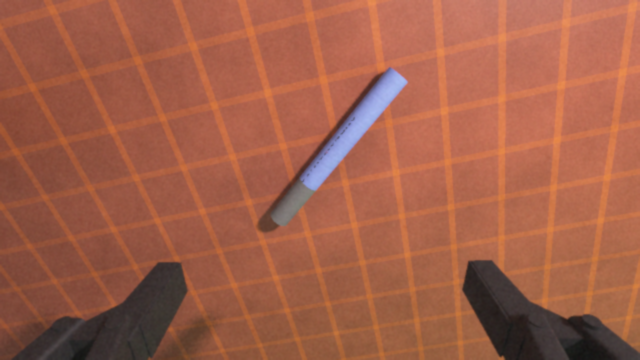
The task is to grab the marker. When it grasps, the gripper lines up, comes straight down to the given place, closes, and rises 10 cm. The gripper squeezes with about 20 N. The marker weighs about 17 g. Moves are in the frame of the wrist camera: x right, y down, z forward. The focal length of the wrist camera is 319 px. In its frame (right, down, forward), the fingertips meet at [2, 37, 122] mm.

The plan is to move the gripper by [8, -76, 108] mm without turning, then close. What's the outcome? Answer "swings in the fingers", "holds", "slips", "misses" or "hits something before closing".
holds

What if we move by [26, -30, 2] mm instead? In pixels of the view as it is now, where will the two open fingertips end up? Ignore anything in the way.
[252, 199] and [529, 197]

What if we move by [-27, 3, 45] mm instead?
[169, 255] and [373, 254]
